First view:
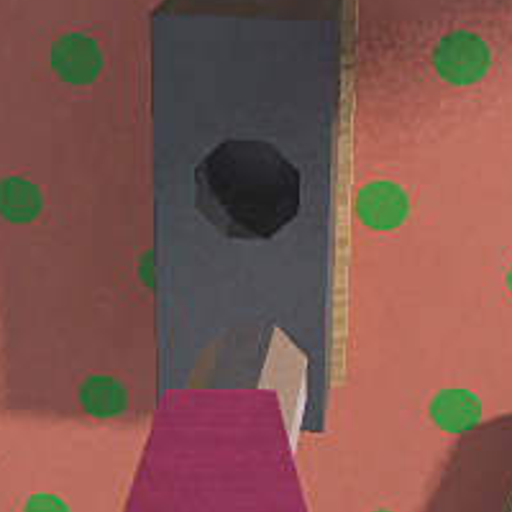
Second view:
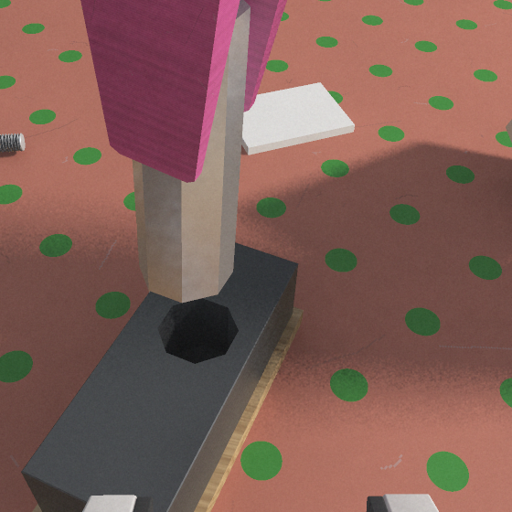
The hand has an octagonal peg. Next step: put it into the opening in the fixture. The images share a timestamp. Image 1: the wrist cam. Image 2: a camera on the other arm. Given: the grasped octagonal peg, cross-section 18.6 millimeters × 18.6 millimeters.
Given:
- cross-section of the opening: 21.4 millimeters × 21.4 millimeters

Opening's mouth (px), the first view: (246, 190)
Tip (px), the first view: (252, 374)
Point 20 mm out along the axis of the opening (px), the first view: (232, 227)
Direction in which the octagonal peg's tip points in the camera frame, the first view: [0.14, -0.20, 0.97]
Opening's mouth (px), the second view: (198, 329)
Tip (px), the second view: (186, 268)
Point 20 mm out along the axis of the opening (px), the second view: (195, 283)
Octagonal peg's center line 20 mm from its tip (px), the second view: (186, 193)
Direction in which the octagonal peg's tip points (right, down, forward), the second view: [-0.06, 0.75, 0.66]
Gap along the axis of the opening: 46.1 mm
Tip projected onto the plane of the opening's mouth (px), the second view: (194, 383)
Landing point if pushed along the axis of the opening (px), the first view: (280, 266)
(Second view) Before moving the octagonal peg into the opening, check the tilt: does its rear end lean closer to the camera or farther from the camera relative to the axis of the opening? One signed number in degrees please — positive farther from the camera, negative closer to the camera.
+5
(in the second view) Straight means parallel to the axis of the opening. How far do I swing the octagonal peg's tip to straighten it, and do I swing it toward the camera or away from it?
5°, away from the camera
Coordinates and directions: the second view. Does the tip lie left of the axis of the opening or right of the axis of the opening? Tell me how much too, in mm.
Left, 1.9 mm
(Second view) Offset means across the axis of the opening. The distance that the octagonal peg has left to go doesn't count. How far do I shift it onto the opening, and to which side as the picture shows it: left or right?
1.9 mm to the right
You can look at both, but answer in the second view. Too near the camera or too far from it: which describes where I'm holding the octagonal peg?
Too near the camera.
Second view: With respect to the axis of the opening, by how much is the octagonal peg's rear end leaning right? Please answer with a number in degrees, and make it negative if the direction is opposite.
+3
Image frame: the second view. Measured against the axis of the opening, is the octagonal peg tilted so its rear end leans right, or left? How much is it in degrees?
Right, 3°
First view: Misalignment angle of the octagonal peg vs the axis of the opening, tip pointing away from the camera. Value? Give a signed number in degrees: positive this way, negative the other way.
+5
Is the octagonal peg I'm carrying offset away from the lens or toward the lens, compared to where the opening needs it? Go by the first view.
It's offset away from the lens.
